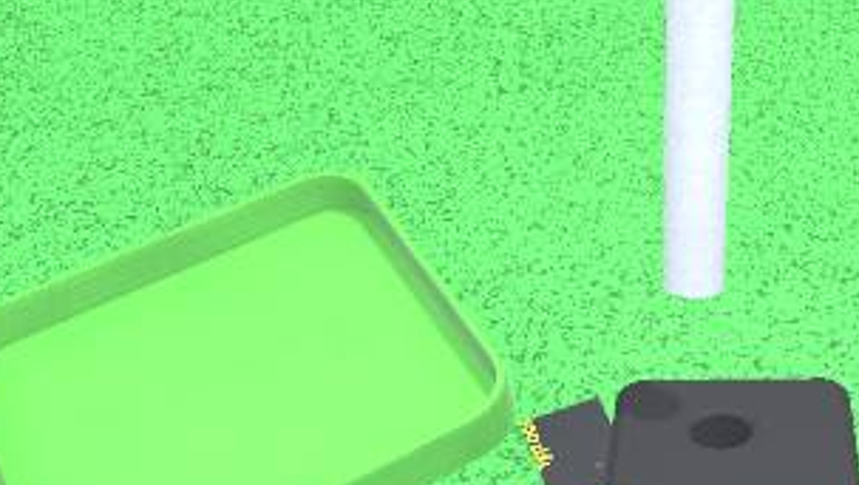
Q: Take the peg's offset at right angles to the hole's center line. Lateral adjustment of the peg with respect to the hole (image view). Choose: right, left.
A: Right
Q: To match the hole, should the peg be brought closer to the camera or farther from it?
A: Closer
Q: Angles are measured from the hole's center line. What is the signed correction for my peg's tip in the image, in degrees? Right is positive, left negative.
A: 3°
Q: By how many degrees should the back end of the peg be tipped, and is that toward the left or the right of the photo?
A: 3°, toward the left.
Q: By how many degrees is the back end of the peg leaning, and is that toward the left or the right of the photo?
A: 3°, toward the right.
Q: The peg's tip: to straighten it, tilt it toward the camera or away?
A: Away, by 6°.
